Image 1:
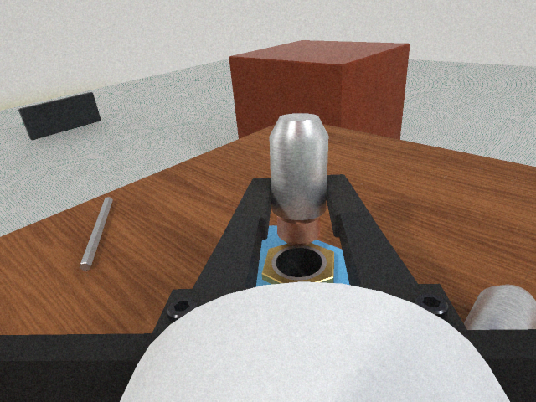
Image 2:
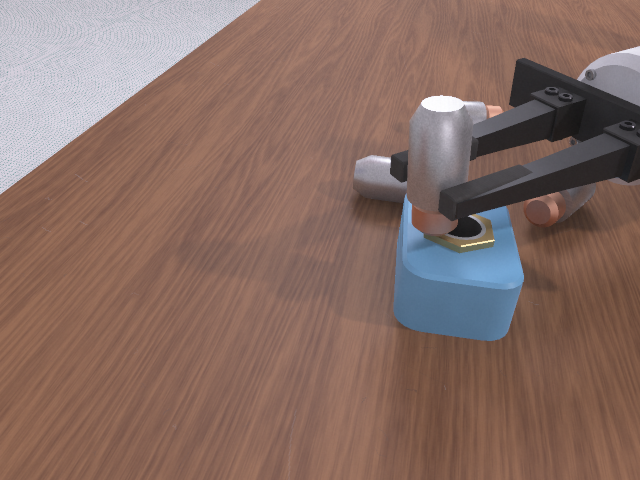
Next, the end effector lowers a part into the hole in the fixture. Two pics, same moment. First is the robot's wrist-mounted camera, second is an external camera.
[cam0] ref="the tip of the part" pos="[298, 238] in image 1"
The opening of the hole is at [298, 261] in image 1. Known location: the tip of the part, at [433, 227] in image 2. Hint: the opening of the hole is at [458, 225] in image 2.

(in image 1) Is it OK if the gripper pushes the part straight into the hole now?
Not yet. Tilt the part's rear end 2 deg to the left and 6 deg toward the viewer, pivoting on its bottom. Shift the part 12.9 mm toward the viewer. Then slide it straight in.
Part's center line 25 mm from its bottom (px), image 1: [298, 182]
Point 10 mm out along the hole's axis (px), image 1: [298, 241]
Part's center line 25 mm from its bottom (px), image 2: [437, 170]
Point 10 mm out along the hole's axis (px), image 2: [463, 203]
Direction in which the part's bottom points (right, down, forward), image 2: [0.04, 0.83, 0.56]
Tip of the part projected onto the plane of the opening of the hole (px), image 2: [433, 231]
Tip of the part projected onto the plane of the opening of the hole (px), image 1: [298, 242]
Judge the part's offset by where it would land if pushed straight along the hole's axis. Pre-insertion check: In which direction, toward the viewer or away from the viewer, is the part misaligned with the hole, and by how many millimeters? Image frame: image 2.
Toward the viewer, 8.9 mm
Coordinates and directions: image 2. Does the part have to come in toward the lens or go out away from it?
out
